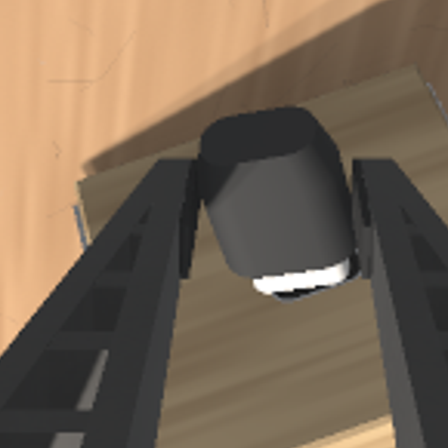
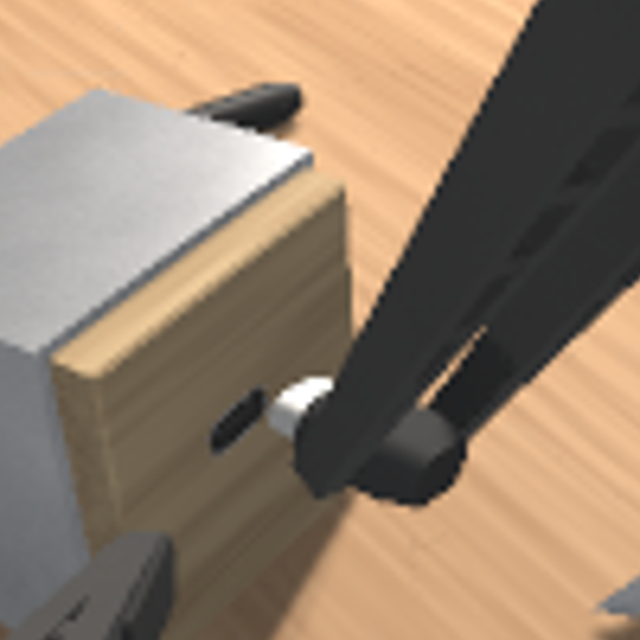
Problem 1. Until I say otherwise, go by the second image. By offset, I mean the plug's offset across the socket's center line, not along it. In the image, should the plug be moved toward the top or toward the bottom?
Bottom

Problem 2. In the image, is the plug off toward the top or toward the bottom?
Top

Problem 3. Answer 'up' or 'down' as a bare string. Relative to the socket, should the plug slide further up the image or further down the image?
down

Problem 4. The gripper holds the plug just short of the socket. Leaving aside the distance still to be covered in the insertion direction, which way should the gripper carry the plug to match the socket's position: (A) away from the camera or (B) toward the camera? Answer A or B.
A

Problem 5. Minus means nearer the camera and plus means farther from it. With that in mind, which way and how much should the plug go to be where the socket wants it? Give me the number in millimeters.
+3 mm

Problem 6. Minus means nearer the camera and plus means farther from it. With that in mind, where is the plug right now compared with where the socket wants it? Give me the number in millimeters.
-3 mm

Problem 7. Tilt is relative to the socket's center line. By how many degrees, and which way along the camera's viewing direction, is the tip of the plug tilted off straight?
4° toward the camera

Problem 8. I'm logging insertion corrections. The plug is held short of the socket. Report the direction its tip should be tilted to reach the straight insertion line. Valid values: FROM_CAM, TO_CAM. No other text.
FROM_CAM

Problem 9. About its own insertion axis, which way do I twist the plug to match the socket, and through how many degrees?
Counterclockwise, through 15 degrees.

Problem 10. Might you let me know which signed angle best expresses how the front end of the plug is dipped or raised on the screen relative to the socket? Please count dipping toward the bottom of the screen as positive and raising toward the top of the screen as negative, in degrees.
-4°

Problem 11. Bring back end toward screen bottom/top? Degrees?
Toward screen top, 4°

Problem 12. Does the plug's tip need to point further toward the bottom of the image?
Yes
